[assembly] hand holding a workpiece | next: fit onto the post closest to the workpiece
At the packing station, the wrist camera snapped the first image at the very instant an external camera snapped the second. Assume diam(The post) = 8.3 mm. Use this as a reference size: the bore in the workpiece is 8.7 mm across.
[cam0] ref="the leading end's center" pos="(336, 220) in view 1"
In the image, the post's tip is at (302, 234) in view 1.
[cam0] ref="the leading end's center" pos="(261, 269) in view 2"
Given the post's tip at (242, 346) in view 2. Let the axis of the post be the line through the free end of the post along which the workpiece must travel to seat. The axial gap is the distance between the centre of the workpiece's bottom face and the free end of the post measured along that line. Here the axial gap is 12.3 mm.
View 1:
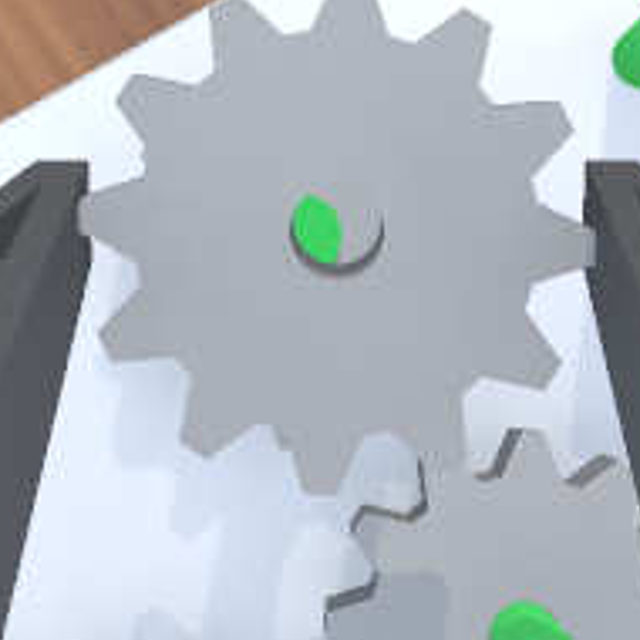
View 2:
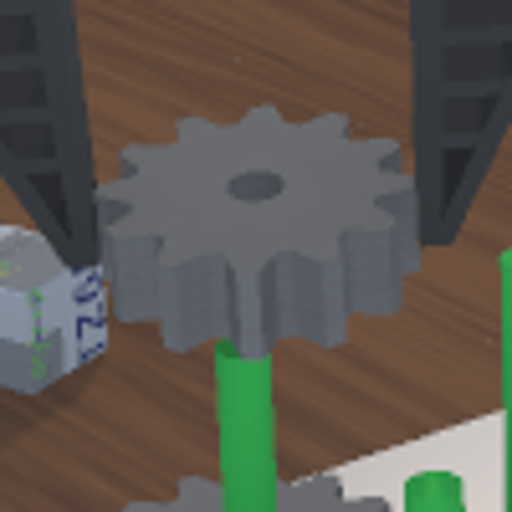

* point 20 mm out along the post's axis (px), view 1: (302, 221)
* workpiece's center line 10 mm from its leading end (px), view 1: (336, 227)
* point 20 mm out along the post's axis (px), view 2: (236, 226)
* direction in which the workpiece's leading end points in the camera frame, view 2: [0.02, 0.89, 0.45]
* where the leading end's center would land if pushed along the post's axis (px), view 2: (264, 343)
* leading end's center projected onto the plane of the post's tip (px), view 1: (335, 228)
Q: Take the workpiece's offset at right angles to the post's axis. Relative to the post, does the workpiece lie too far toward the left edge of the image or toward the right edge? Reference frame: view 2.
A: It lies too far toward the right edge.
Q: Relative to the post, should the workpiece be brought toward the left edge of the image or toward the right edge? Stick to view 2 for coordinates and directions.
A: It should be brought toward the left edge.
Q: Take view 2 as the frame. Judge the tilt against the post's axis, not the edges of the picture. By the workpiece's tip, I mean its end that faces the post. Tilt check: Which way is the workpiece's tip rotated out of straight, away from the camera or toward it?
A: The tip is rotated 8° away from the camera.
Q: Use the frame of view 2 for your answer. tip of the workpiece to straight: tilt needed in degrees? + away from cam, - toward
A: -8°
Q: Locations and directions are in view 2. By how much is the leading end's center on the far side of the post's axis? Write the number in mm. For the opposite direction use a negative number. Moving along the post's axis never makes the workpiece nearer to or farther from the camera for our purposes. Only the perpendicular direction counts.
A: 1
